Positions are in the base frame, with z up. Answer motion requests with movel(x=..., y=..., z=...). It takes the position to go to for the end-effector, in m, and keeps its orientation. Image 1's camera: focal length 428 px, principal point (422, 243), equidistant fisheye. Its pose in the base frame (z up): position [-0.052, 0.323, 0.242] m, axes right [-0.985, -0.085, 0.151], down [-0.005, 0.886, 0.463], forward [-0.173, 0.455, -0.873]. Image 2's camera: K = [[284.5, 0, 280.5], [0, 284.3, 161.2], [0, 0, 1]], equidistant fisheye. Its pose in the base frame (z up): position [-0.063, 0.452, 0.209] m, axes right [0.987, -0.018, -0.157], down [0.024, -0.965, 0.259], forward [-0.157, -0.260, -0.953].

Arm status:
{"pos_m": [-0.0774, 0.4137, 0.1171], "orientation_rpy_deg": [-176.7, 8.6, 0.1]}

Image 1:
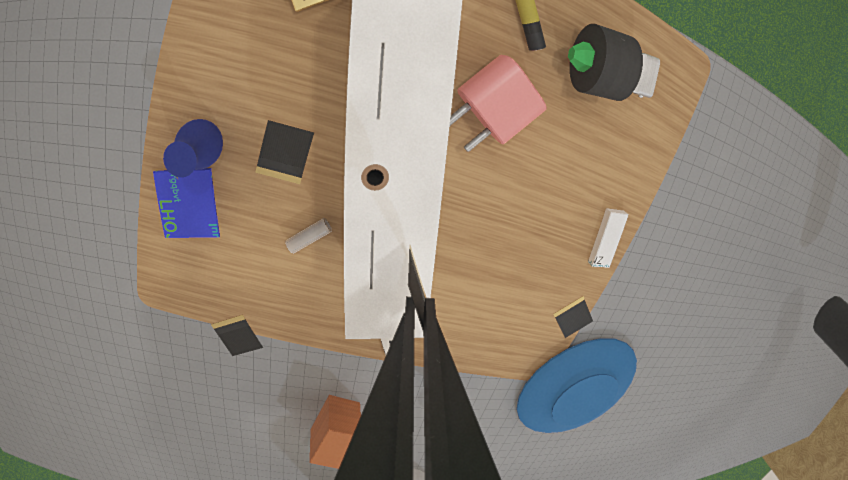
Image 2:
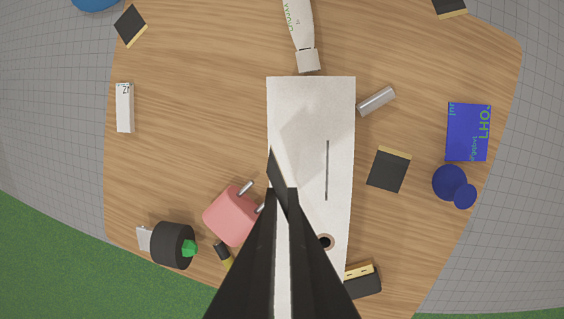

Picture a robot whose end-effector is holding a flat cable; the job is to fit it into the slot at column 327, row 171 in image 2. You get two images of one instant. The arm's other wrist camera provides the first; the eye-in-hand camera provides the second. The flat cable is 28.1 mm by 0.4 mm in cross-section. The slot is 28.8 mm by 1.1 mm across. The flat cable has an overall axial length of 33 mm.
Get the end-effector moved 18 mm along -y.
movel(x=-0.0774, y=0.3957, z=0.1171)
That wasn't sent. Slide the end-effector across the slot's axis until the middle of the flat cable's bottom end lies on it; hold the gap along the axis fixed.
movel(x=-0.0583, y=0.4125, z=0.1171)
